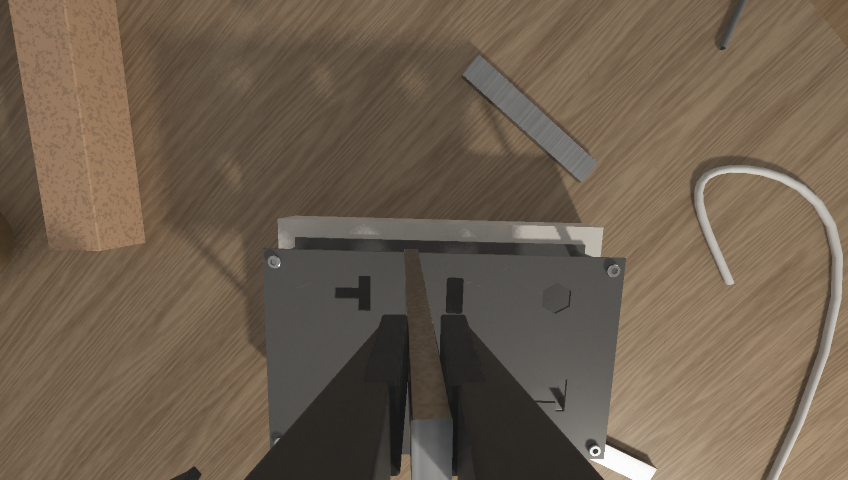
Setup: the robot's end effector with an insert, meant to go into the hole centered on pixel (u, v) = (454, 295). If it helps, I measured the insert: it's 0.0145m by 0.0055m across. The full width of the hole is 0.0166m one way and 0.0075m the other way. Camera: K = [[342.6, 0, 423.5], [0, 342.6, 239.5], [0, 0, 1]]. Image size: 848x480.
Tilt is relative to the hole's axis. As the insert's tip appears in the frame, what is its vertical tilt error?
Tip tilted up
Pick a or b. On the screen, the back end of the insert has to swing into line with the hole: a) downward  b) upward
b
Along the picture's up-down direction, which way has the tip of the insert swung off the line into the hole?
Upward
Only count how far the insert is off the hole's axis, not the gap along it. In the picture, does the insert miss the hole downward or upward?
It misses upward in the picture.
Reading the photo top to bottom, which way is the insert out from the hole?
Toward the top
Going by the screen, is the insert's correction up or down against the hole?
The correction is down on the screen.
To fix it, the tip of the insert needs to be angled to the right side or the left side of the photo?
It needs to be angled to the right side.
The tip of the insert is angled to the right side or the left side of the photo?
It is angled to the left side.
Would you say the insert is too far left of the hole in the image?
Yes
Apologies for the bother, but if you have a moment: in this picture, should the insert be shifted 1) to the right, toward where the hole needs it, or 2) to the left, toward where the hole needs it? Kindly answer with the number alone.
1
